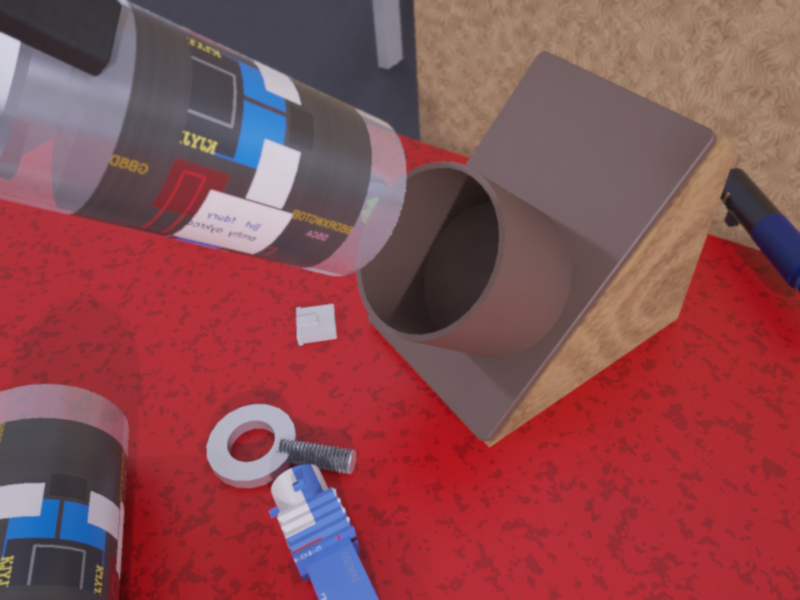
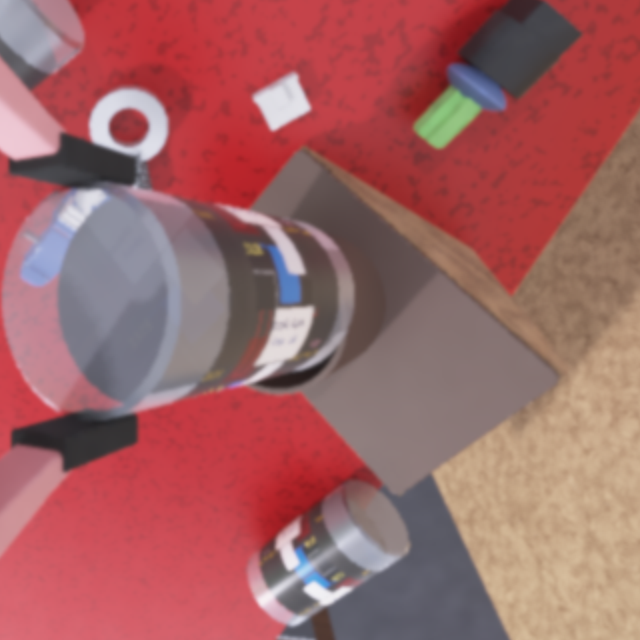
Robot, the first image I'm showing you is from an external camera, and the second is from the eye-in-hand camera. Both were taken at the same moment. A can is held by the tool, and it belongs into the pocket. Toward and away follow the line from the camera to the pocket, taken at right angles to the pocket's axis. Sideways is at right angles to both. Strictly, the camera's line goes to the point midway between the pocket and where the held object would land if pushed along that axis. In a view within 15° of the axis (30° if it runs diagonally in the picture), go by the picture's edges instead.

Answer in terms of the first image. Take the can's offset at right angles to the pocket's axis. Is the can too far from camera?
Yes
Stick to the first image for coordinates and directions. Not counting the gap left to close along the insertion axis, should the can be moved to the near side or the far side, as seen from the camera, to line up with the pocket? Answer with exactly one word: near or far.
near
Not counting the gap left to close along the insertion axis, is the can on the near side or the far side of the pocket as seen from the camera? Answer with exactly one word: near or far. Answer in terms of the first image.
far
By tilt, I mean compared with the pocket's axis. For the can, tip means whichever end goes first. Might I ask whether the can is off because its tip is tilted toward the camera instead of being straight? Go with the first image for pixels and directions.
Yes
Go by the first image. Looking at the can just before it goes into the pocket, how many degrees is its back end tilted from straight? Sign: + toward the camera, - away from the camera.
-5.9°
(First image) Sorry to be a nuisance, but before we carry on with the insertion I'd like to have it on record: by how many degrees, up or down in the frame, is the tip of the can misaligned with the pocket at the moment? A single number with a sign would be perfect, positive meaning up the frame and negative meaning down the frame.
+3.7°
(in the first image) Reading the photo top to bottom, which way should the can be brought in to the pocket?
Toward the bottom
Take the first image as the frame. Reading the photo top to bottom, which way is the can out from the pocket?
Toward the top
